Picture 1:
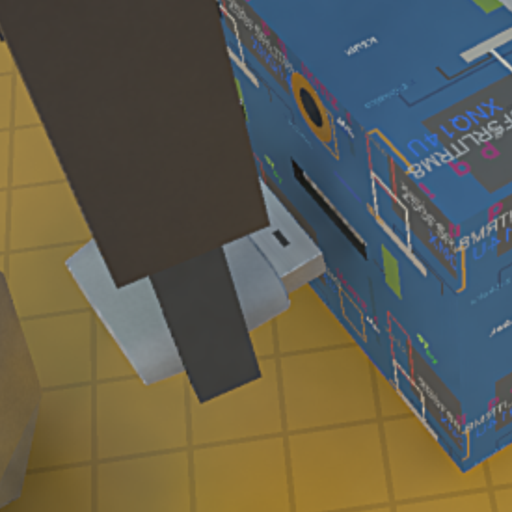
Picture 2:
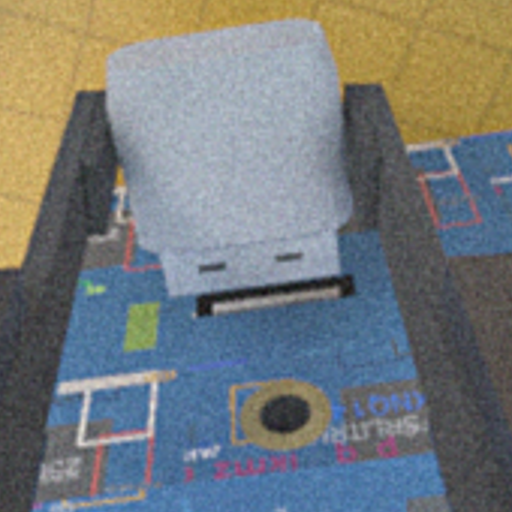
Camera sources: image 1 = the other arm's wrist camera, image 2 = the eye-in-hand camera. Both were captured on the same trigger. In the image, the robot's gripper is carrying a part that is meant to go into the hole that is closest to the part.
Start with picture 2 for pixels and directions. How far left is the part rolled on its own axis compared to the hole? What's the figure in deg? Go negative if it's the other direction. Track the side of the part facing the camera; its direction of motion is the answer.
0
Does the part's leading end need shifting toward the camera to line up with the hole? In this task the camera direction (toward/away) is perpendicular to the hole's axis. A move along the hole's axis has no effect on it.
no
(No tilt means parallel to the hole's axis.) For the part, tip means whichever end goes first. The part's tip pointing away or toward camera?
toward
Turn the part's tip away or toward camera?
away
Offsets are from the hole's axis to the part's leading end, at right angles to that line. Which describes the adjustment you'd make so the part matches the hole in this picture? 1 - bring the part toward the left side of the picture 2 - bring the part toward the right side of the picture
2
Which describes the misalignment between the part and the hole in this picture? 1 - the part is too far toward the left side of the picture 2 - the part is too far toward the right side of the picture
1
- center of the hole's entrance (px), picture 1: (328, 208)
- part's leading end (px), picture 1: (288, 216)
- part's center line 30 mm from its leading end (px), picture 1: (136, 304)
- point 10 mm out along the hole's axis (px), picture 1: (281, 234)
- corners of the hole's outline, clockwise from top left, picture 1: (290, 156), (364, 241), (367, 262), (294, 177)
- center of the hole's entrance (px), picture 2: (275, 295)
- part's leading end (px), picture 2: (254, 275)
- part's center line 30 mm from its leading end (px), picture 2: (221, 86)
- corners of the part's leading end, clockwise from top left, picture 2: (171, 276), (336, 253), (340, 275), (169, 298)
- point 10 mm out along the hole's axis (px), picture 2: (266, 243)
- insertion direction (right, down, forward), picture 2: [0.15, 0.87, 0.46]
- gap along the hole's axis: 8.8 mm
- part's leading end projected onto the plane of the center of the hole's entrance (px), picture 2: (263, 322)
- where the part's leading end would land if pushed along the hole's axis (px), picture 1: (331, 193)
